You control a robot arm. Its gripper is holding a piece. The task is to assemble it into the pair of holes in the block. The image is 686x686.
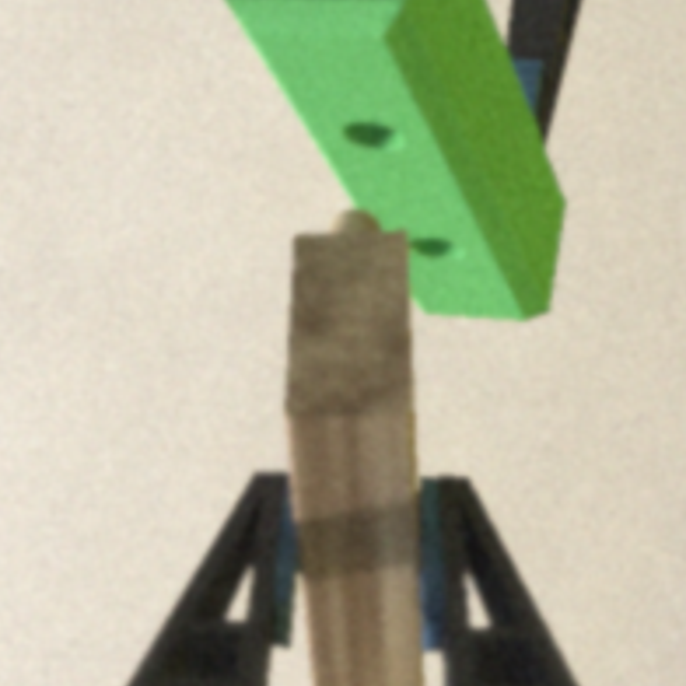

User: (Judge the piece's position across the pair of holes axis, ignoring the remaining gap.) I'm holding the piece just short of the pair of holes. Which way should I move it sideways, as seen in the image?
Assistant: Right.
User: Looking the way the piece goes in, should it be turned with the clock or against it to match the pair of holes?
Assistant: Against it
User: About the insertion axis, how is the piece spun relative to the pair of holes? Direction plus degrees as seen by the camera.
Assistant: CW 10°
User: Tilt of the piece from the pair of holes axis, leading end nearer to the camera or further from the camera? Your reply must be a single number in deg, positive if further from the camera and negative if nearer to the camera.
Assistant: +32
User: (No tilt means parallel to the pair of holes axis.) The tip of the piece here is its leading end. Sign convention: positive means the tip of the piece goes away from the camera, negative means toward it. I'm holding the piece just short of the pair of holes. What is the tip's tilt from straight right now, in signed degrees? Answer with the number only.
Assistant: 32
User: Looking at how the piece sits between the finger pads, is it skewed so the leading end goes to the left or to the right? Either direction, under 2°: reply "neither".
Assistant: neither
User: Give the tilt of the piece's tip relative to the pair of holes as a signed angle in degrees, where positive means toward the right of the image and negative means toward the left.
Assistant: -6°
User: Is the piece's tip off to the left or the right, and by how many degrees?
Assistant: The left, 6°
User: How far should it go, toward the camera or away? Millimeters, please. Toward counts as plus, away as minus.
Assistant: -5.3 mm
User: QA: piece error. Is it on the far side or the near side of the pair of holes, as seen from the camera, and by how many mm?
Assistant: Near side, 5.3 mm
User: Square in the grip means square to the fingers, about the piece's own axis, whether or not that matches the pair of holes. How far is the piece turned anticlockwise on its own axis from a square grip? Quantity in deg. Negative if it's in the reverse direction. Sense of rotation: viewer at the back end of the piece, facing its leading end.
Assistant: +4
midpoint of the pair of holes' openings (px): x=406, y=196
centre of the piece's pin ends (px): x=362, y=339
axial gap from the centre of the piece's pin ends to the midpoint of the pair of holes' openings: 17.4 mm
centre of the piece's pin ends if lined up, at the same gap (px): x=376, y=360
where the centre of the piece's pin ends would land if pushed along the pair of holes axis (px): x=393, y=172
